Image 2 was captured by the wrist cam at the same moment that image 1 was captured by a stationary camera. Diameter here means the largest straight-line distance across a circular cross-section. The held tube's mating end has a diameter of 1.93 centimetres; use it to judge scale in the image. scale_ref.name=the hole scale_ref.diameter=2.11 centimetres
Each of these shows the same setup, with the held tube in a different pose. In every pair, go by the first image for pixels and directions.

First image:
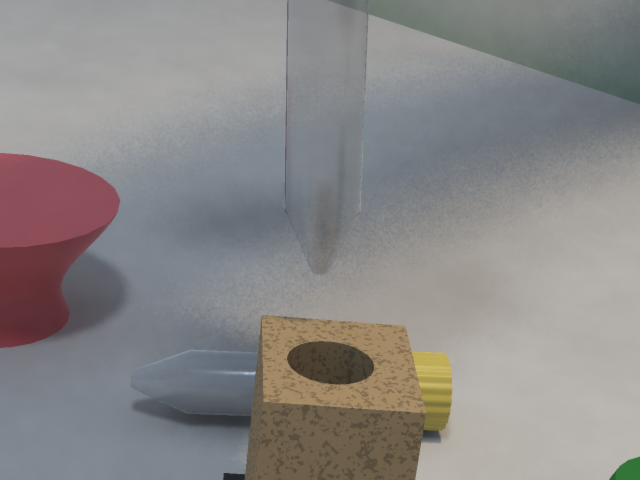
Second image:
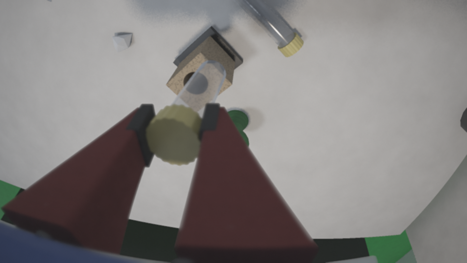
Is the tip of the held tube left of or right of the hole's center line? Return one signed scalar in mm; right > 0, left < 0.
-5
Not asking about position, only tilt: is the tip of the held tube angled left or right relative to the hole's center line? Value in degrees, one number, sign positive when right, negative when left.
5
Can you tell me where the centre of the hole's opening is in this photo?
(330, 362)
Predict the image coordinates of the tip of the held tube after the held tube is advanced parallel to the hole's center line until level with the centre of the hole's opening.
(315, 308)
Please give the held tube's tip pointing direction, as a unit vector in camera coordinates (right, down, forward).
[-0.02, 0.91, 0.42]

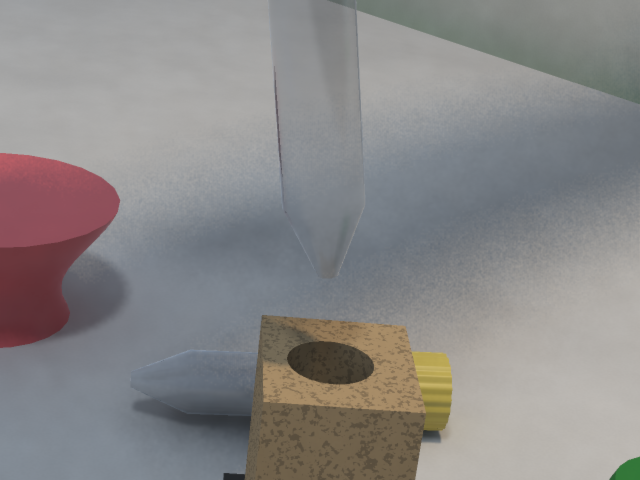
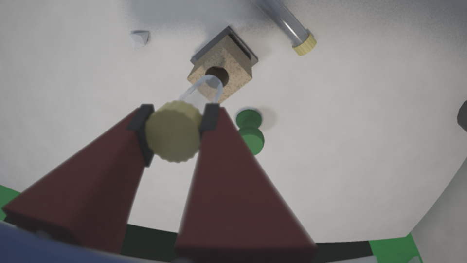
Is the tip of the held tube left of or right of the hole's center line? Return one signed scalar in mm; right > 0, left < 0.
-3
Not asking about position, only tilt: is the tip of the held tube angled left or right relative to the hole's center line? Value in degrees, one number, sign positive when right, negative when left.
10
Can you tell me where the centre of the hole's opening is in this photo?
(330, 362)
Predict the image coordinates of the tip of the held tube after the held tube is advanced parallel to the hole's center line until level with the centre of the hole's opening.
(317, 355)
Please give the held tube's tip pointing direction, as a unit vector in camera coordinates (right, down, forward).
[0.06, 0.94, 0.34]

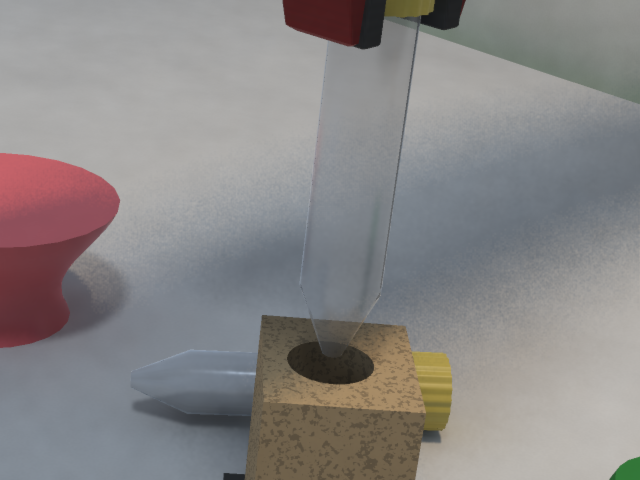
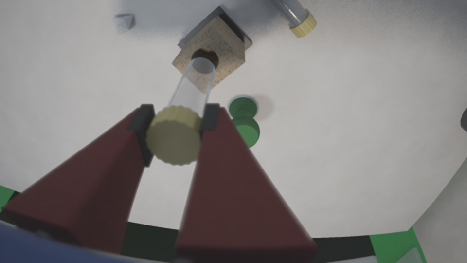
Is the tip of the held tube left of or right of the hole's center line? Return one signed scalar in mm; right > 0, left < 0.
0
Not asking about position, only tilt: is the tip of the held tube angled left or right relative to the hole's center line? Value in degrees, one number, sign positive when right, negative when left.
0
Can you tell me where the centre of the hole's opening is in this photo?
(330, 362)
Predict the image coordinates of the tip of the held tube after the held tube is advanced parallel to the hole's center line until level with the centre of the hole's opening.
(330, 362)
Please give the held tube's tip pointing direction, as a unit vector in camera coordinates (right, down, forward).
[-0.11, 0.92, 0.39]

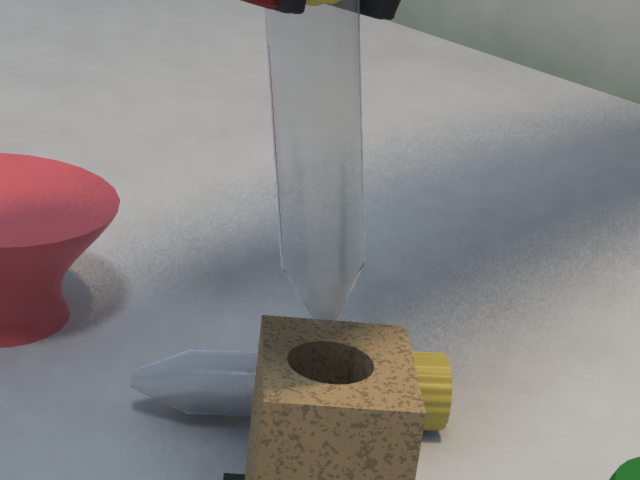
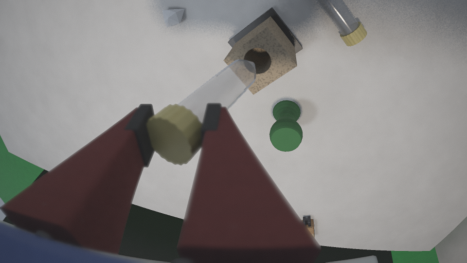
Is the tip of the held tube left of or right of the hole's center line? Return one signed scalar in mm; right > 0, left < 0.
-2
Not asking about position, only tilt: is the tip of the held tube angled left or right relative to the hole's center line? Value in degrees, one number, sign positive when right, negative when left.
8
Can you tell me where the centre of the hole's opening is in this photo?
(330, 362)
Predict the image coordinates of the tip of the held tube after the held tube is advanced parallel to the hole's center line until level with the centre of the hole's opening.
(320, 364)
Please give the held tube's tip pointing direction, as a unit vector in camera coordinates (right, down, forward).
[0.04, 0.83, 0.56]

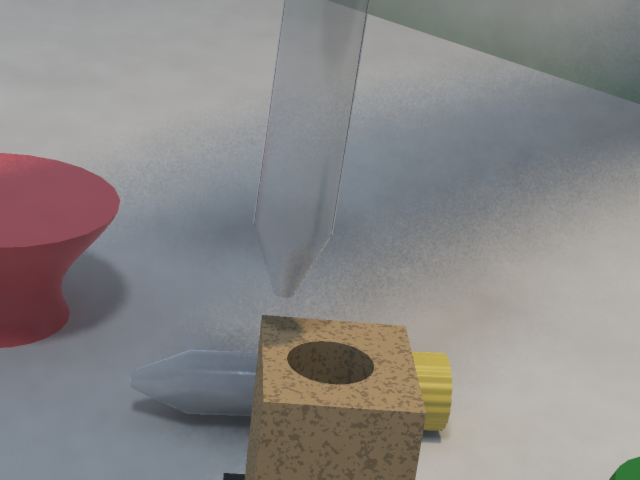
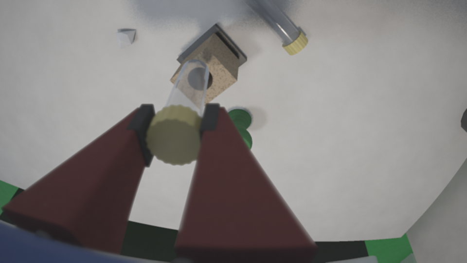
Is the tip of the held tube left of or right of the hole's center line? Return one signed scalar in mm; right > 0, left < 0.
-13
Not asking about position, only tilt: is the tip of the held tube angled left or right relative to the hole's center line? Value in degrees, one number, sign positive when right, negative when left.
-2
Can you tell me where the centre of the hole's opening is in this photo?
(330, 362)
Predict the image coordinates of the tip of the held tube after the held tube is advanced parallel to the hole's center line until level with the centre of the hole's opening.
(278, 334)
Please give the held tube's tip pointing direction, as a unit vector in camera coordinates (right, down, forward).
[-0.15, 0.94, 0.31]
